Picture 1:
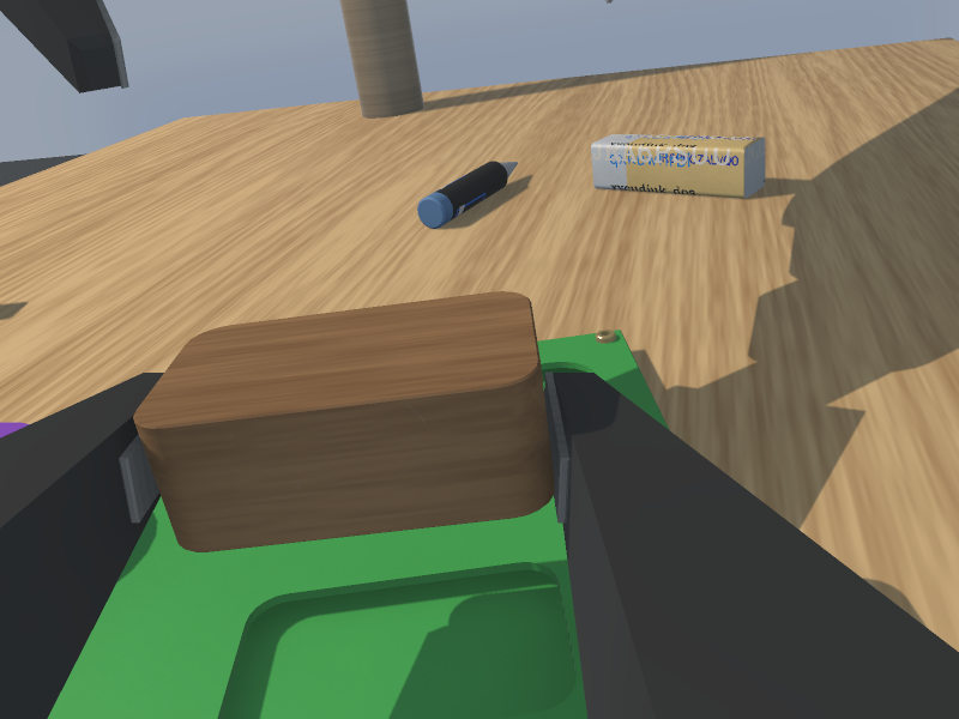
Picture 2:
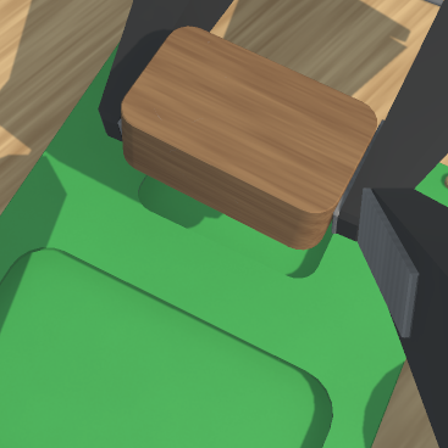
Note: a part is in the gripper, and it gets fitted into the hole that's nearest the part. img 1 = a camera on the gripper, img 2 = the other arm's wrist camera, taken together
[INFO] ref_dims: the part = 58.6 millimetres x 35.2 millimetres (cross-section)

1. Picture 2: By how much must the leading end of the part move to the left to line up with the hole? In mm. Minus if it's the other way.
-2.7
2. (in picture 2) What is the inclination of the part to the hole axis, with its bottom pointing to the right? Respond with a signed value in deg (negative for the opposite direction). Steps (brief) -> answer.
Bottom at (240, 157)
20 mm back along its center line: (247, 117)
If it were straight, that would be at (247, 117)
The difference has a component of 0.0 px to the left
At about 4.02 px/mm, that's 0.0 / 4.02 = 0.0 mm
Its back end leans asin(0.0 / 20) = 0° that way
Answer: 0
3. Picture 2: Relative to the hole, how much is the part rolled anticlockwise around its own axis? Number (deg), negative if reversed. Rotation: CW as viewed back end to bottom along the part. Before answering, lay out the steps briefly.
Across its bottom, its midline runs from (147, 111) to (339, 205)
Matched to the hole, that would run from (144, 114) to (341, 202)
So it's rolled about 2° clockwise
Answer: -2
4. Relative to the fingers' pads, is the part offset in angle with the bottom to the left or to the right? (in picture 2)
left
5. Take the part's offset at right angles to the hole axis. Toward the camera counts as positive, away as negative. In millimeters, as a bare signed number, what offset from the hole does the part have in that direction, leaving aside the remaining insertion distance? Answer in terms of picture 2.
5.8
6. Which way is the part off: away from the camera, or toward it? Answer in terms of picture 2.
toward
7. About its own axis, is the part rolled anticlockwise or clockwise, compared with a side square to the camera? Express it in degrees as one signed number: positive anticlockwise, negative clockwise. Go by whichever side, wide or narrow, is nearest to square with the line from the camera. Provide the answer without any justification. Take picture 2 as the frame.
-18
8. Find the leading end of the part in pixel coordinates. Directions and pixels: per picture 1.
(372, 470)
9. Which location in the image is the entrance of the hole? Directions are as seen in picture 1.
(398, 646)
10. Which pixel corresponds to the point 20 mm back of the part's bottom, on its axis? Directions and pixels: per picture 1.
(348, 362)
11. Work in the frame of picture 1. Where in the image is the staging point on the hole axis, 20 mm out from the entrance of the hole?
(377, 555)
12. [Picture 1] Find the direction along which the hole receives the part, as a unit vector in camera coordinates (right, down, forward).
[0.13, 0.89, 0.43]
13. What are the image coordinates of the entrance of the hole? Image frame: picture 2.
(242, 195)
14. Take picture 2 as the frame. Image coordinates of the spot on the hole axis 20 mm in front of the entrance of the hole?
(249, 163)
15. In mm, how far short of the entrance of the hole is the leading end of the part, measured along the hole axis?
32.6 mm
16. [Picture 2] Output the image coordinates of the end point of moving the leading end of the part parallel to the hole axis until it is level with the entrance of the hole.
(230, 210)
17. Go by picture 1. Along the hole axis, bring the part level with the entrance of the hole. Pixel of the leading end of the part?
(406, 619)
